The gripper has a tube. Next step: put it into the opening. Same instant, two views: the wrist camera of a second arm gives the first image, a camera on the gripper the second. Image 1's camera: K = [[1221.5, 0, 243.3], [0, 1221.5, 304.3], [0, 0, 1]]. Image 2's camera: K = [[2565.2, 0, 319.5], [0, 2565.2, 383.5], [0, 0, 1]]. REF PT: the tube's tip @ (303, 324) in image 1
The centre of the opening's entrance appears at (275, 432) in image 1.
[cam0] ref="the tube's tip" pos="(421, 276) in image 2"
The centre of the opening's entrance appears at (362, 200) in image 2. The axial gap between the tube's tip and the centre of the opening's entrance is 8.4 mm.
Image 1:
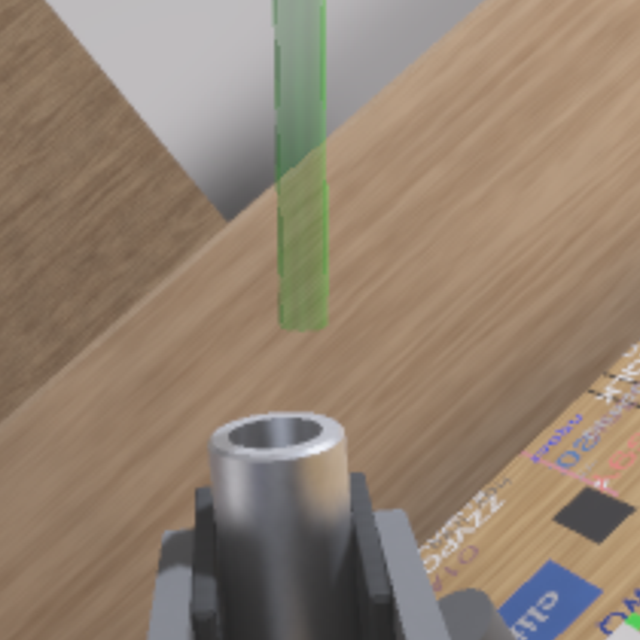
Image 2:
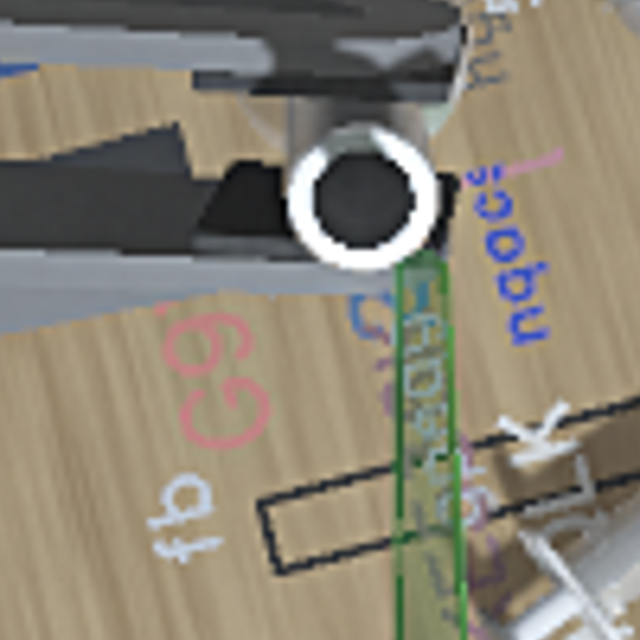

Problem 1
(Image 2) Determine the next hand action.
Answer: Swing the tube's back end 3° right and 4° towards the camera, pivoting on its leading end. Shift the tube 0.0037 m left and 0.0041 m towards the camera. Then push it straight in.
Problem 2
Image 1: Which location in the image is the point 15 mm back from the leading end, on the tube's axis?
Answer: (301, 157)
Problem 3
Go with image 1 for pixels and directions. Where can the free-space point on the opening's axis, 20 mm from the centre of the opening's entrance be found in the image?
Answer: (253, 206)
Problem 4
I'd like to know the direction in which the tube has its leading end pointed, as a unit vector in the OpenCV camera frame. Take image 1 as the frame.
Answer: [0.03, 0.97, 0.25]
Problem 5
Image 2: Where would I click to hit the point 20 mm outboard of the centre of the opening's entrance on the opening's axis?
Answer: (371, 280)
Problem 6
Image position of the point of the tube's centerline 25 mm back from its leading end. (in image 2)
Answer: (424, 417)
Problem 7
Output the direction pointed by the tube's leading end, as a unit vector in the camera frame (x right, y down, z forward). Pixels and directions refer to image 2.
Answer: [0.03, -0.42, 0.91]
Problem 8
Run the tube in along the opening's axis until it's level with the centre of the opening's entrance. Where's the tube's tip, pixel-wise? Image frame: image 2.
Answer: (416, 242)
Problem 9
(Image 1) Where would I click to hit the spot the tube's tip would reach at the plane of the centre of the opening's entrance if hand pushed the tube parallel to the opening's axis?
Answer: (311, 413)
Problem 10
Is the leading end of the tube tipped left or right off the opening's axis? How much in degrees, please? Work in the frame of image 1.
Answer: 4° left
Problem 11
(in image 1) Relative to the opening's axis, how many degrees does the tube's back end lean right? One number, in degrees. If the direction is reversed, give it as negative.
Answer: +4
